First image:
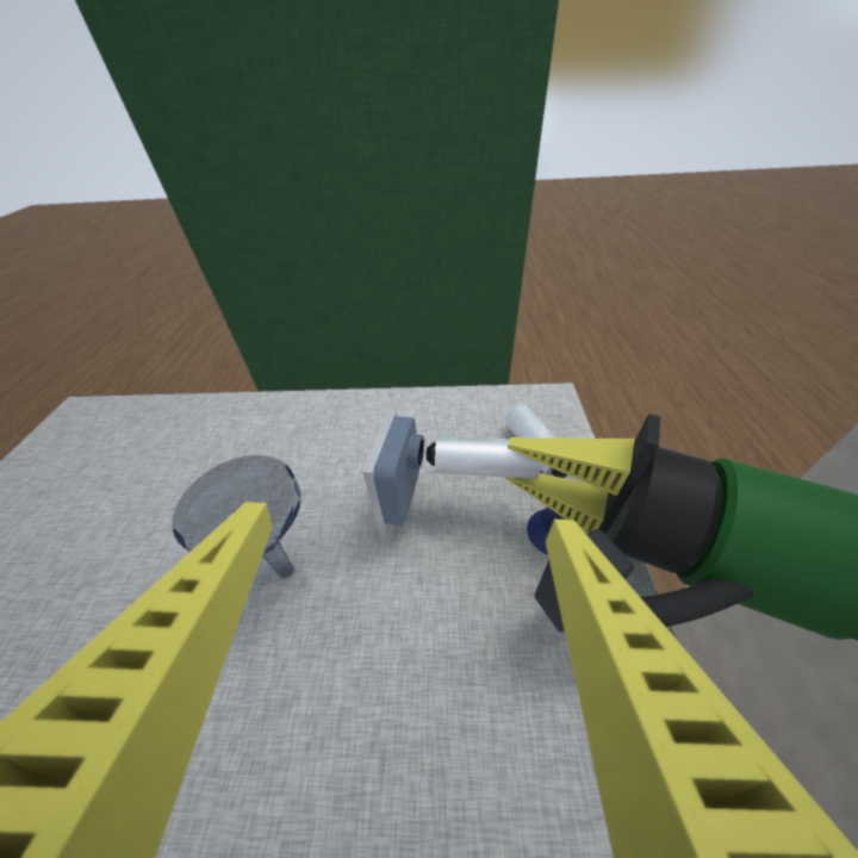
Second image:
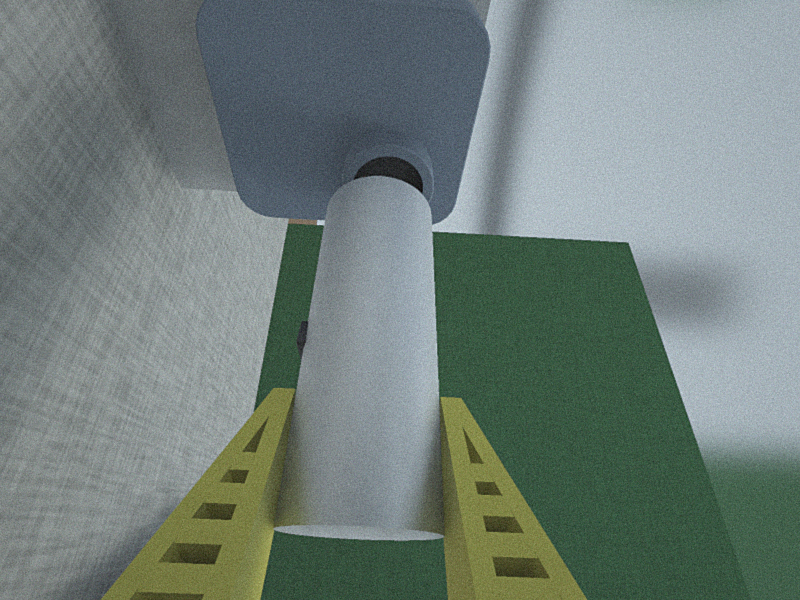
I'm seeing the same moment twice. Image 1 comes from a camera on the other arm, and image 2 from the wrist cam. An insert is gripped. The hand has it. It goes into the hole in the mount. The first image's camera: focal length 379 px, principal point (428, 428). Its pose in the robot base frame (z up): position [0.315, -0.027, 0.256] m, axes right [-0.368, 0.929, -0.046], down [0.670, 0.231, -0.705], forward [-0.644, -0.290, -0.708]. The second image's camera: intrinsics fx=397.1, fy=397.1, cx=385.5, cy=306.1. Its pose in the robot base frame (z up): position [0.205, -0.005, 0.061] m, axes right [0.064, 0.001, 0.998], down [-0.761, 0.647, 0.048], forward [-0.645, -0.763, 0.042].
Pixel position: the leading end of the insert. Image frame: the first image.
(426, 453)

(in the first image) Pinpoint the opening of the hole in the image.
(420, 452)

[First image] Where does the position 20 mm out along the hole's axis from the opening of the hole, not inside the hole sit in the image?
(450, 456)

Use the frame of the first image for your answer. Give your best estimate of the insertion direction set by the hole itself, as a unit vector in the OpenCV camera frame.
[-0.98, -0.11, 0.18]

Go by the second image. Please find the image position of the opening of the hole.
(387, 189)

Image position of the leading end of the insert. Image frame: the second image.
(380, 200)

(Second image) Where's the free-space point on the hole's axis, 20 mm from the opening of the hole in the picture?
(387, 240)

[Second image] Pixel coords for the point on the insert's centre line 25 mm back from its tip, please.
(375, 278)

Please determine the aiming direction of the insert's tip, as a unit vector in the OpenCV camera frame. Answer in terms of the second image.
[0.03, -0.83, 0.55]

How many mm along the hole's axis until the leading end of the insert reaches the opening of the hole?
3.6 mm

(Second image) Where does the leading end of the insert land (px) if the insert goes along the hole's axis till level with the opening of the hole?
(380, 191)

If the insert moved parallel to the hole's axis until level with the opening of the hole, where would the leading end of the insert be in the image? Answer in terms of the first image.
(421, 453)

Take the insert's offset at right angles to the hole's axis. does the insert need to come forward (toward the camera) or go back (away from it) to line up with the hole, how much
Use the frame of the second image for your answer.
forward, 0.9 mm

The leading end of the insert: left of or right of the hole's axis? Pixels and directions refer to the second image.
left

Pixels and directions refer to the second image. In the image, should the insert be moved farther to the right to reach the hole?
Yes

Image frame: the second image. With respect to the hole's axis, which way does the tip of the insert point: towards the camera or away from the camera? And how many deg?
6° towards

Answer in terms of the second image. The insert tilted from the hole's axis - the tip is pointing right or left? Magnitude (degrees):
1° right

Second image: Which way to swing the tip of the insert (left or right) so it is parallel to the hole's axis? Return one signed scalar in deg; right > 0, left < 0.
-1

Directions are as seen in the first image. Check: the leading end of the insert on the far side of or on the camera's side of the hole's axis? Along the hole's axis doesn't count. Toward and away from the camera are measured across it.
far side

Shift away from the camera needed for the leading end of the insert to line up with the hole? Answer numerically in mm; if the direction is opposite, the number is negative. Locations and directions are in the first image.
-2.0
